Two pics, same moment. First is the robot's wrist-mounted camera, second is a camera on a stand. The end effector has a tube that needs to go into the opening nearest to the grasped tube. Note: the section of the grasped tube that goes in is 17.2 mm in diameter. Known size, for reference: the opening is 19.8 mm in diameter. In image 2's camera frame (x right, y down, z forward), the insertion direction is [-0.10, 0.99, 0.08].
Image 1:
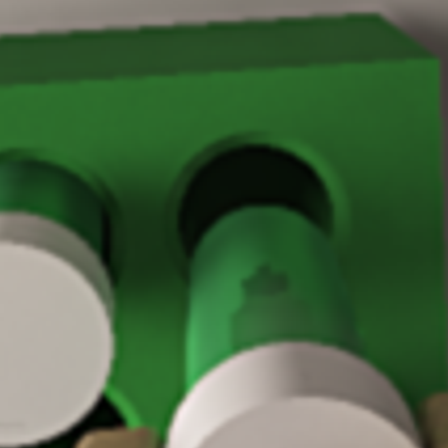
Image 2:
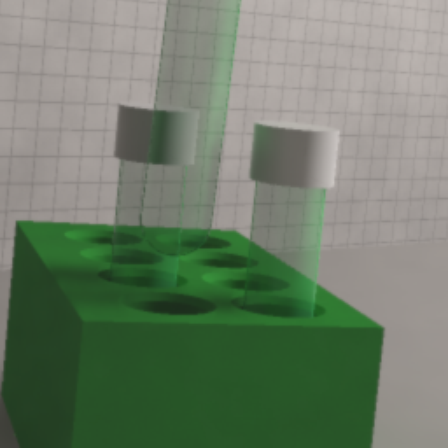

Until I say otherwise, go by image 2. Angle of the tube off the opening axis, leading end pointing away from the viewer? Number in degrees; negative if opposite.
-1

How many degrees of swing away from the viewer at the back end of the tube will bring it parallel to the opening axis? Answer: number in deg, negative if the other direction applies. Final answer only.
-1

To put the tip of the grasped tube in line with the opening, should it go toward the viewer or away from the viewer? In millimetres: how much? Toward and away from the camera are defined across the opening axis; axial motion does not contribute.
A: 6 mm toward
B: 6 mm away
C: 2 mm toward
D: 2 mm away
C

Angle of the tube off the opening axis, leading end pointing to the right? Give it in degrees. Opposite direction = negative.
-2

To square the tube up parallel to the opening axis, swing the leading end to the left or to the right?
Right
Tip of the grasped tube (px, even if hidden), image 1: [262, 263]
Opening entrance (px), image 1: [257, 224]
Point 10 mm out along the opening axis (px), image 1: [263, 242]
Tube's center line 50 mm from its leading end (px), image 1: [283, 399]
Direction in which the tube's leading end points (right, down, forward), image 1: [-0.10, -0.30, 0.95]
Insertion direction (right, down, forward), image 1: [-0.14, -0.29, 0.95]
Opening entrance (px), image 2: [167, 303]
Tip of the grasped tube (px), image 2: [171, 254]
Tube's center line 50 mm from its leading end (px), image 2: [198, 47]
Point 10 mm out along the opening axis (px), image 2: [171, 261]
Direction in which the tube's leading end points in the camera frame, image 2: [-0.13, 0.99, 0.07]
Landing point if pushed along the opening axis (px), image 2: [167, 300]
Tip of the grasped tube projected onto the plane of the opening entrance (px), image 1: [255, 241]
